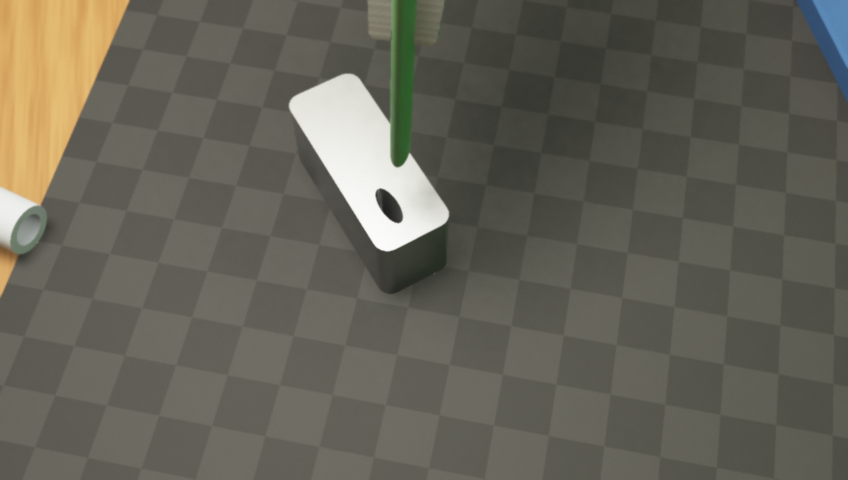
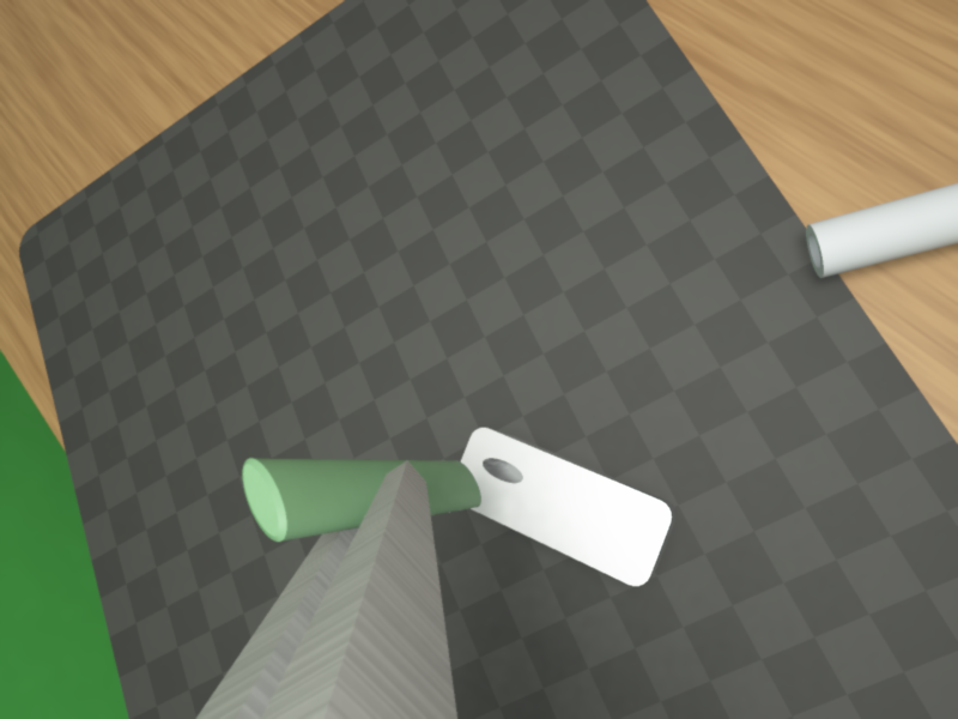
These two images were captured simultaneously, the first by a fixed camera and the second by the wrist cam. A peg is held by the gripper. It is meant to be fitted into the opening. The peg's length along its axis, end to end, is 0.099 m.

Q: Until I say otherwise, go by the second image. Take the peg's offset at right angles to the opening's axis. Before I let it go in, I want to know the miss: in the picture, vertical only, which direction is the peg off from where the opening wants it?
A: Down
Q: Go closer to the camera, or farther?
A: Closer.
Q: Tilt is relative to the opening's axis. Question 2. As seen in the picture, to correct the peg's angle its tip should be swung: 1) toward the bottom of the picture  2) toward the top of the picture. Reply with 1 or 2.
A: 1
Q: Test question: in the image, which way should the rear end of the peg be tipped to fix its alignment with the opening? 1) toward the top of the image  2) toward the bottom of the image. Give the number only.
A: 1
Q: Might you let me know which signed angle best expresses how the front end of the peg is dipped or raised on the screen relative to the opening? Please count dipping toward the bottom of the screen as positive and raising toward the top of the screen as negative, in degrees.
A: -3°
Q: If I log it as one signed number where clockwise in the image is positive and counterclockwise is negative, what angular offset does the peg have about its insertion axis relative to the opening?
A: 37°
